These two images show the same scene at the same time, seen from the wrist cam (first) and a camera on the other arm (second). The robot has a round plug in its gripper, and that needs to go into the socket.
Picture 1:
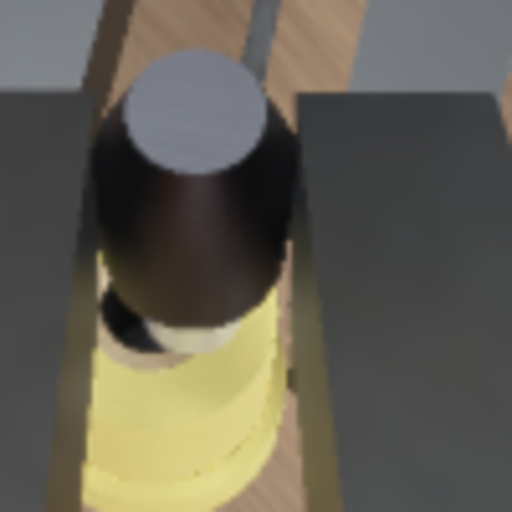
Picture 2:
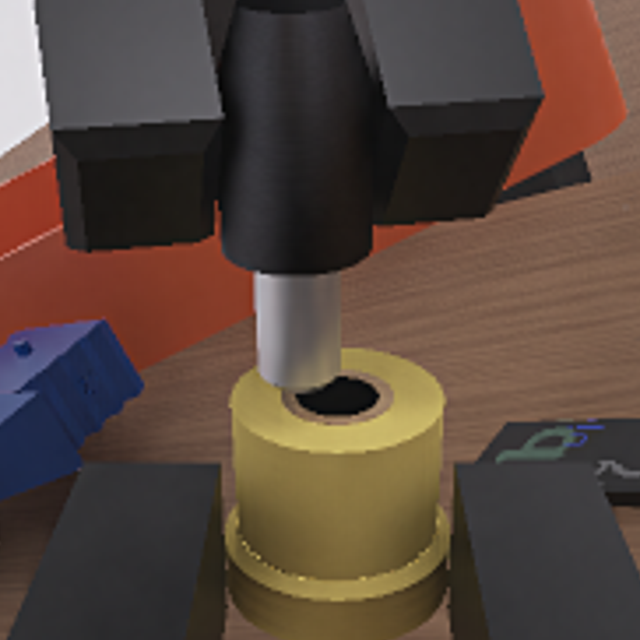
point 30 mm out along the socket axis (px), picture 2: (337, 88)
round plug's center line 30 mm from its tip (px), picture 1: (195, 147)
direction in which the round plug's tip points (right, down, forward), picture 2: [0.00, 0.82, 0.58]
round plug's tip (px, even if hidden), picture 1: (192, 313)
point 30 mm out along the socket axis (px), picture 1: (142, 142)
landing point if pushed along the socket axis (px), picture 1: (192, 320)
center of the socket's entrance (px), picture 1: (150, 307)
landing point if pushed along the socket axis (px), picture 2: (300, 394)
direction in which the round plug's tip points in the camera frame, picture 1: [0.00, 0.45, 0.89]
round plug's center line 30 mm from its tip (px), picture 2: (292, 66)
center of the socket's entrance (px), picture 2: (337, 396)
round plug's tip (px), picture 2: (299, 379)
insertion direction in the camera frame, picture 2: [0.00, 0.82, 0.58]
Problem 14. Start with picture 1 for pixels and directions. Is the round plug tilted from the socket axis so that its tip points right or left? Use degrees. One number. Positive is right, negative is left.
0
